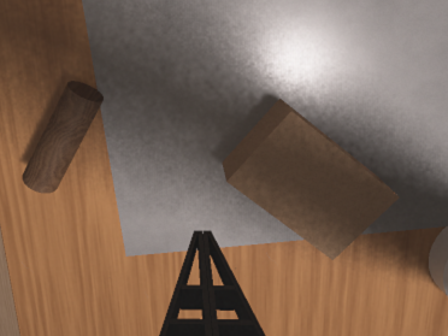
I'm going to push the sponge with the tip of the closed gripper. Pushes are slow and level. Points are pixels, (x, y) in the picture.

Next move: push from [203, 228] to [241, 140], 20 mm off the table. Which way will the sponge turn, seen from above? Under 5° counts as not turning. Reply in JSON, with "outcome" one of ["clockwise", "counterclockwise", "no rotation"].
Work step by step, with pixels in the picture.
In the picture, it goes mostly up.
The center of mass is at [306, 179].
The push's line passes left of the center of mass.
Pushing up, left of the center of mass, turns it clockwise.
Answer: {"outcome": "clockwise"}
